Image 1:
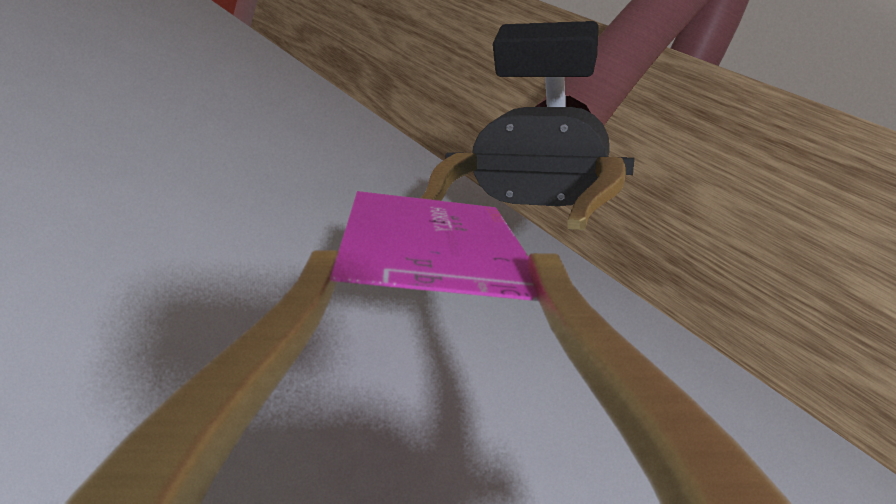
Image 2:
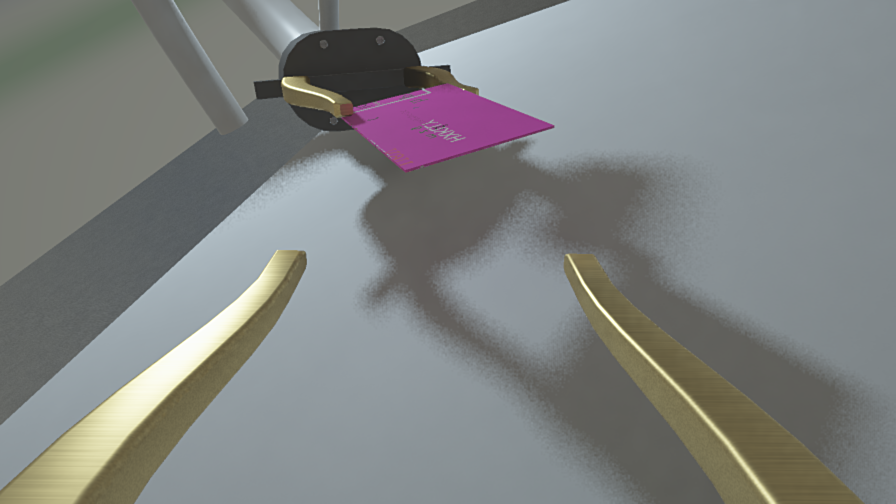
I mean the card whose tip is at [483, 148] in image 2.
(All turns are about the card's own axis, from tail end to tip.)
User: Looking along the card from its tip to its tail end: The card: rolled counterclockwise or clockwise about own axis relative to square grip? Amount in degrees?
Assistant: Counterclockwise, 7 degrees
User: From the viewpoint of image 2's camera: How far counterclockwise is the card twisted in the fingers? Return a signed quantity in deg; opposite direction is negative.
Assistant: 7
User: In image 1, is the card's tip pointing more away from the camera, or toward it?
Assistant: Away
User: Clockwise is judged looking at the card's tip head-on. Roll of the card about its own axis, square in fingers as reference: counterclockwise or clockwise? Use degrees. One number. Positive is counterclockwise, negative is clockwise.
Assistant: 7
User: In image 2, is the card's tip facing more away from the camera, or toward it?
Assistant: Toward
